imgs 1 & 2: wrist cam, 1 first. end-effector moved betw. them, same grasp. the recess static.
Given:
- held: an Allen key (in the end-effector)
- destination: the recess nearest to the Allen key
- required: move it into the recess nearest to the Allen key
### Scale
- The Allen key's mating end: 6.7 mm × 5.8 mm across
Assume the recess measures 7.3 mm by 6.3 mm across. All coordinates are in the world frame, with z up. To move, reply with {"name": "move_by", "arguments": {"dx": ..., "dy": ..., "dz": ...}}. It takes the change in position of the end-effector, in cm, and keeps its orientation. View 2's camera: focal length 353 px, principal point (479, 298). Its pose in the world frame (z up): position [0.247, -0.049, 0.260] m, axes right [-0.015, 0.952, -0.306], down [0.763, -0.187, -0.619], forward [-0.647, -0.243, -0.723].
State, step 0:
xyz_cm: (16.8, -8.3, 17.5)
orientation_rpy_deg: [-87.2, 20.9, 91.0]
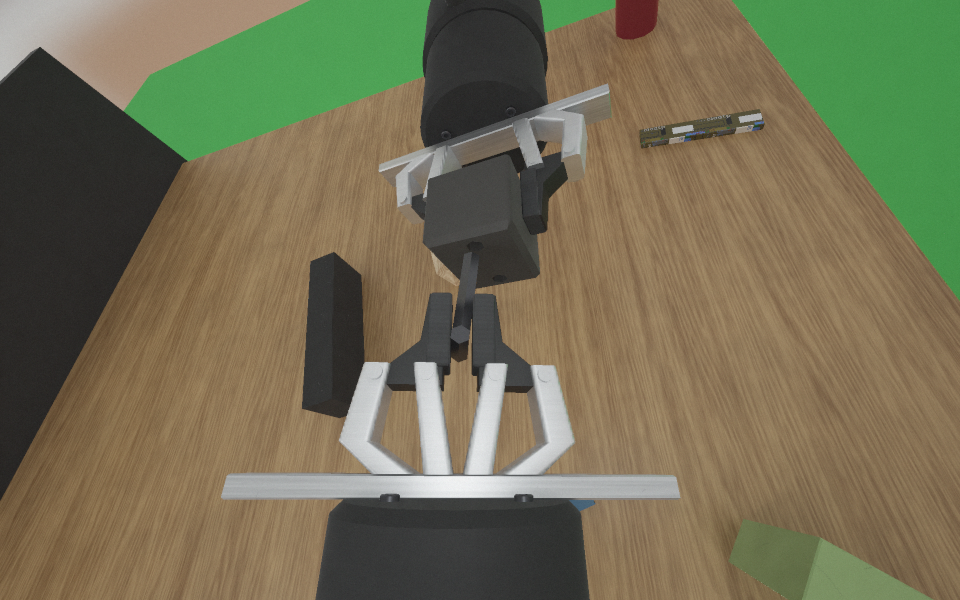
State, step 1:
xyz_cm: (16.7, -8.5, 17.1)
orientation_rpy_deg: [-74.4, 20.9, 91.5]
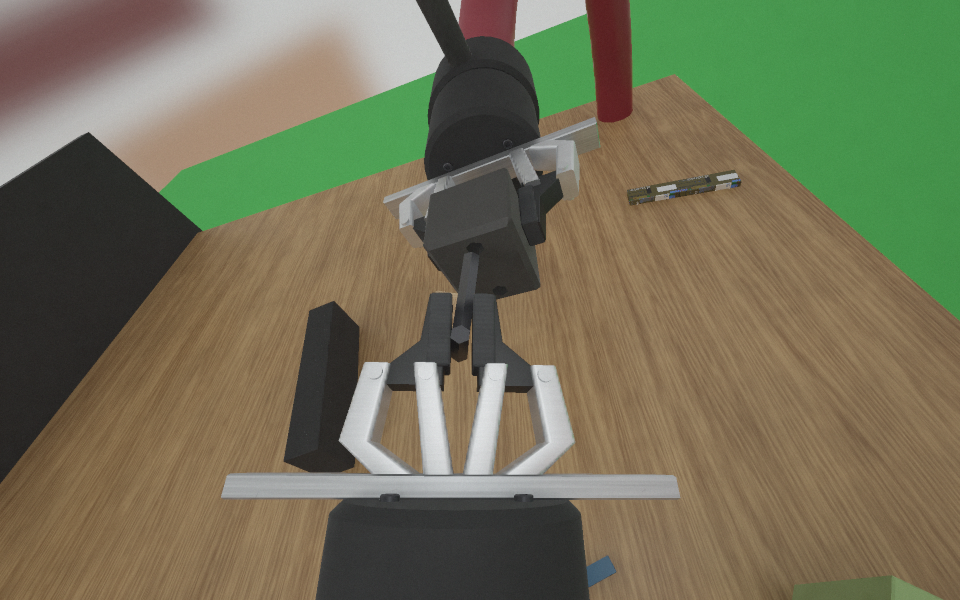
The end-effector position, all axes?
(16.7, -8.5, 17.1)
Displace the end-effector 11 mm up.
{"name": "move_by", "arguments": {"dx": 0.0, "dy": 0.0, "dz": 1.1}}
